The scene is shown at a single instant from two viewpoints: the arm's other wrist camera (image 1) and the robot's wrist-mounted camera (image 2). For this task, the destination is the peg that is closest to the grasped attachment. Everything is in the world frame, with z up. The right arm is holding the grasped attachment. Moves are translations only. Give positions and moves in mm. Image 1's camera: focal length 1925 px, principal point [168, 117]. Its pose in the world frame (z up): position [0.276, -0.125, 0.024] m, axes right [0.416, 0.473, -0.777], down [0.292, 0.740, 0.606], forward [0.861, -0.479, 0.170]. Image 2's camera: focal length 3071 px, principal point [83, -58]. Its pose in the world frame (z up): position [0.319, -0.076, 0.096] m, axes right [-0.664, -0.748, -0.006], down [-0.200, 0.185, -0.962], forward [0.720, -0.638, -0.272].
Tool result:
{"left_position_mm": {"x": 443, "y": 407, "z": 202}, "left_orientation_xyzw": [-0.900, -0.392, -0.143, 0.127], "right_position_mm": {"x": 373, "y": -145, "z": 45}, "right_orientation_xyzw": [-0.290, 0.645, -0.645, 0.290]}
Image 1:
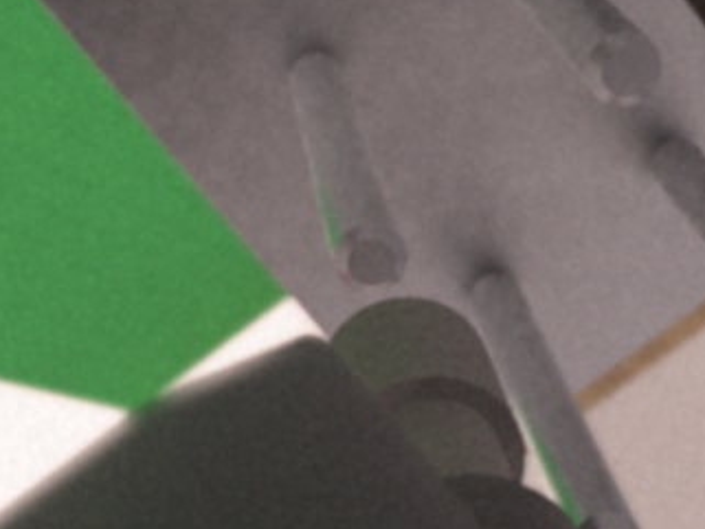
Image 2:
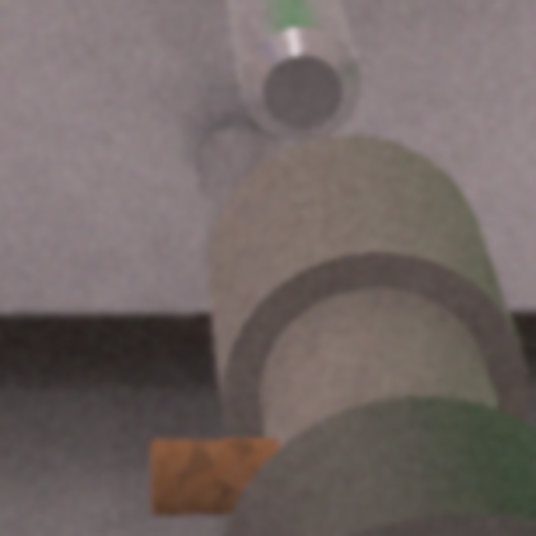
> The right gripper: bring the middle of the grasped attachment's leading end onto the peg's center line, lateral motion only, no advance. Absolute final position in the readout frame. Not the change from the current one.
{"x": 373, "y": -145, "z": 45}
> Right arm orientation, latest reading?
[-0.290, 0.645, -0.645, 0.290]
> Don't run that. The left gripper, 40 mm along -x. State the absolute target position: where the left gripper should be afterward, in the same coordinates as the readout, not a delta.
{"x": 403, "y": 407, "z": 202}
